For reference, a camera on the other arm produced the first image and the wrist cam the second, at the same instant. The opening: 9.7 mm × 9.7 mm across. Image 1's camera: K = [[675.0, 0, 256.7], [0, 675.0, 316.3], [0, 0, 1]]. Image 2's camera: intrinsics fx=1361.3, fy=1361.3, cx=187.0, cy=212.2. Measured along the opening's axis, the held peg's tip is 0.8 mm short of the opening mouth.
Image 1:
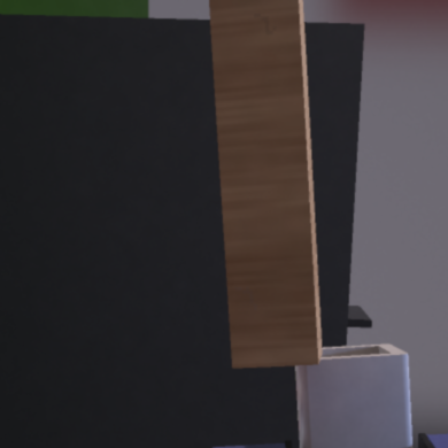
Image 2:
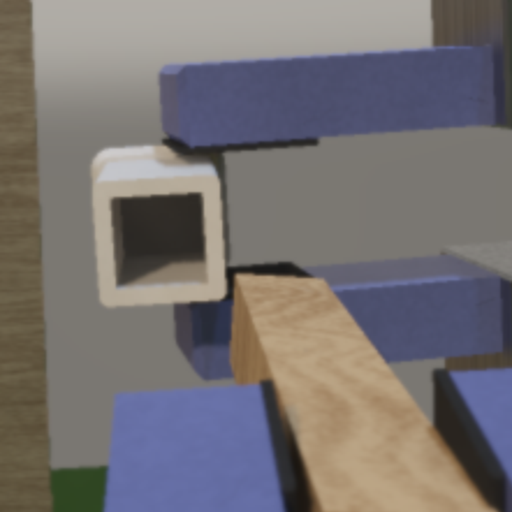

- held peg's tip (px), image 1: (279, 360)
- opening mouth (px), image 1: (347, 351)
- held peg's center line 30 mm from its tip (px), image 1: (263, 86)
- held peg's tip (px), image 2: (276, 319)
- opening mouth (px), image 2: (159, 240)
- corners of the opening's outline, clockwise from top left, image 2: (109, 197), (202, 191), (208, 283), (116, 289)
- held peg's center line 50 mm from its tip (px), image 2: (343, 466)
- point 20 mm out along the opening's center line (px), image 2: (157, 272)
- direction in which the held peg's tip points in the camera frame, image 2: [-0.03, -0.12, 0.99]
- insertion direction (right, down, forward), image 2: [-0.01, -0.12, 0.99]
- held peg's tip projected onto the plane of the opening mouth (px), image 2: (275, 318)
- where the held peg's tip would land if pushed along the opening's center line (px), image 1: (279, 367)
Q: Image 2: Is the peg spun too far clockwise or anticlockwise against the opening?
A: clockwise
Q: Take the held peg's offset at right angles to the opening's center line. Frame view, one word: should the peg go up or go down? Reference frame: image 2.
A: up
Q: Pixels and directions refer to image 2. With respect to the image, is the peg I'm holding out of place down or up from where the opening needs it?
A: down
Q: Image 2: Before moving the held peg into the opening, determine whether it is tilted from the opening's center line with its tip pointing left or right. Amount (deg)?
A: left, 0.9°
